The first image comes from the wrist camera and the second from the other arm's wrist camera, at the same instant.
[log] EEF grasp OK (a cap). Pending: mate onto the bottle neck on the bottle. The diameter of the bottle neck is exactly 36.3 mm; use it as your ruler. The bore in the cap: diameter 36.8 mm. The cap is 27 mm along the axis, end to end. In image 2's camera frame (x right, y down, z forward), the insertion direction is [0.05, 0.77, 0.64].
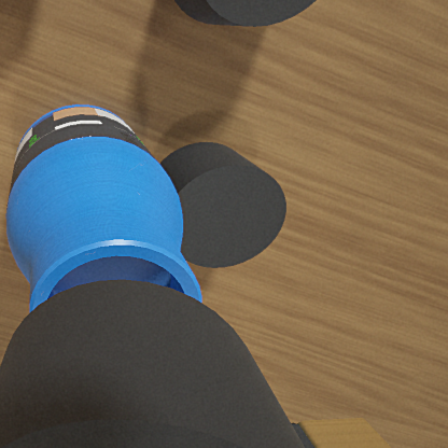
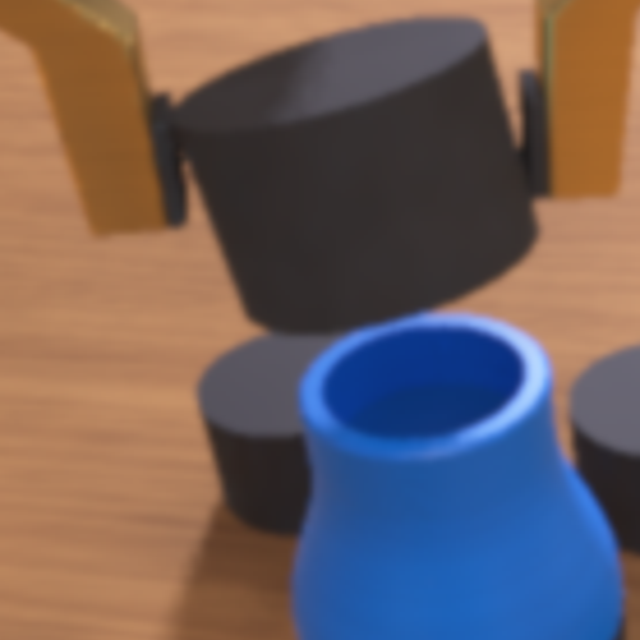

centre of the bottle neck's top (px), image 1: (114, 315)
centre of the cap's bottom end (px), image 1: (123, 392)
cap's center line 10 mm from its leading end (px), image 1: (127, 443)
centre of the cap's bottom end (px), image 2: (392, 266)
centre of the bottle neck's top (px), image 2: (424, 379)
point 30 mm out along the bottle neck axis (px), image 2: (393, 189)
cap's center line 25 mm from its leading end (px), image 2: (334, 86)
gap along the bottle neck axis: 18.7 mm
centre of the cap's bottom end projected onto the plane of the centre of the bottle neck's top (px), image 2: (411, 380)
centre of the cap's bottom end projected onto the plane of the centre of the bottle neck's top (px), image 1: (106, 314)
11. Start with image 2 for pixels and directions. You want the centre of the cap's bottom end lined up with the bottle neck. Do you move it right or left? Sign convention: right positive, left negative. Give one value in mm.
1.9
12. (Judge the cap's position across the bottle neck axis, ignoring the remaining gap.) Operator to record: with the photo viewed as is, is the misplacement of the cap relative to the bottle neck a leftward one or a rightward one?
Leftward
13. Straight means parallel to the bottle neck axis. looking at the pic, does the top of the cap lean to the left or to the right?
left
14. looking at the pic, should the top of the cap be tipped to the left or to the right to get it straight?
right
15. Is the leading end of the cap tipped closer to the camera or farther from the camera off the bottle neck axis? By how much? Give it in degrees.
closer, 9.6 deg
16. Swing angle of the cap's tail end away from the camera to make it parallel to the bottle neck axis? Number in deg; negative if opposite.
-9.6
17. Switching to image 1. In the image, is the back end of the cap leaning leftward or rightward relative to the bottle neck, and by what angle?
Leftward, 5.6°
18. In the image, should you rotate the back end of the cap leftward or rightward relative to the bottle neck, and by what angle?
Rightward, 5.6°
